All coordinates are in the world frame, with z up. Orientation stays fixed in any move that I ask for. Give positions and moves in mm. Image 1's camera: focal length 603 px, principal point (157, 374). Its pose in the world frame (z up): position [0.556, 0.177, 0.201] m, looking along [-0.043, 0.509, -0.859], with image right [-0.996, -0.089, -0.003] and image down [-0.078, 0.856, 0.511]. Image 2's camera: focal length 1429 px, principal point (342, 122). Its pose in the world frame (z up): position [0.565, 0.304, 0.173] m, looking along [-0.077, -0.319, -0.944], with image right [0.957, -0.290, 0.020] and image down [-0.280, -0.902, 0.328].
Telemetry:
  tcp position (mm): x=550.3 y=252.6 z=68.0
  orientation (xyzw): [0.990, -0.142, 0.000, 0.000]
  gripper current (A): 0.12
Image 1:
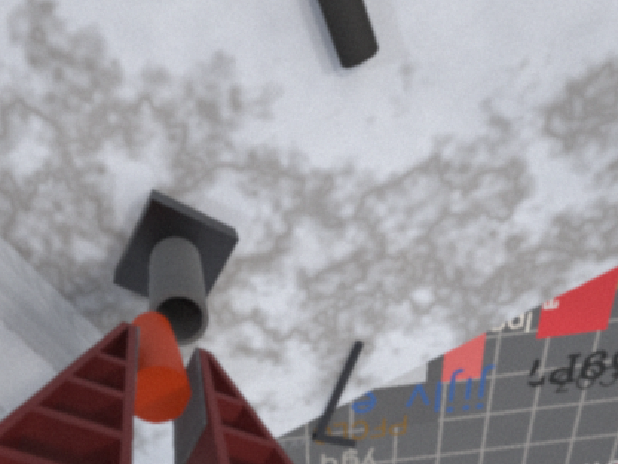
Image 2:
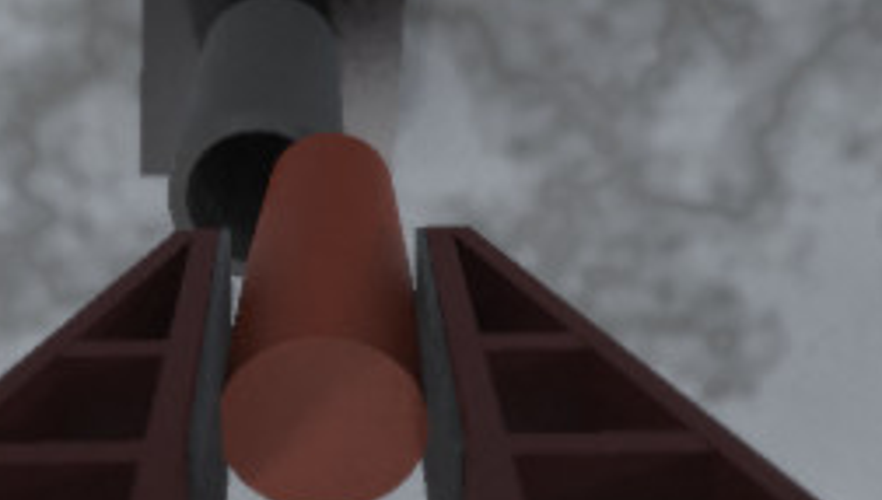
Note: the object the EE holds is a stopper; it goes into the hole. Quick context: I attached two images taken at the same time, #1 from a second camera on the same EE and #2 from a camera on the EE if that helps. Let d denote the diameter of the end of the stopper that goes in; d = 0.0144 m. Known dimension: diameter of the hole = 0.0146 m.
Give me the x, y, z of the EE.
x=550.3 y=252.6 z=68.0

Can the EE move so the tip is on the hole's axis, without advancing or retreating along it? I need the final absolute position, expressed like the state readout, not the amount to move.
x=542.2 y=251.3 z=68.0

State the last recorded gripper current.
0.12 A

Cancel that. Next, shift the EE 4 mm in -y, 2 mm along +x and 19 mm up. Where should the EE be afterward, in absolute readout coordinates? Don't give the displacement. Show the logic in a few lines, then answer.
Now at x=550.3 y=252.6 z=68.0
Move by x=2.0 y=-4.0 z=19.0
x: 550.3 + 2.0 = 552.3
y: 252.6 - 4.0 = 248.6
z: 68.0 + 19.0 = 87.0
Final answer: x=552.3 y=248.6 z=87.0
